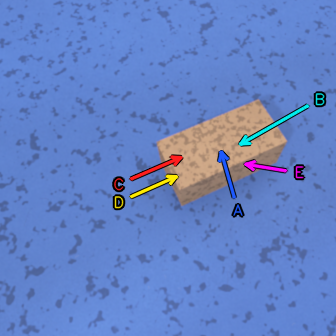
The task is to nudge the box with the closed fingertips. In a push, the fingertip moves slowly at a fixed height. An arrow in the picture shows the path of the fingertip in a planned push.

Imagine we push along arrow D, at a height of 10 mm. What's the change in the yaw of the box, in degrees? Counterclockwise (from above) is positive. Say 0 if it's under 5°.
0

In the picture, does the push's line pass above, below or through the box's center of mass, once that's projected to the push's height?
Through it

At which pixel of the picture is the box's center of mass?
(220, 152)

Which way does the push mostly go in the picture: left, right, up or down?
right

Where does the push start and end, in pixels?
From (131, 196) to (176, 176)
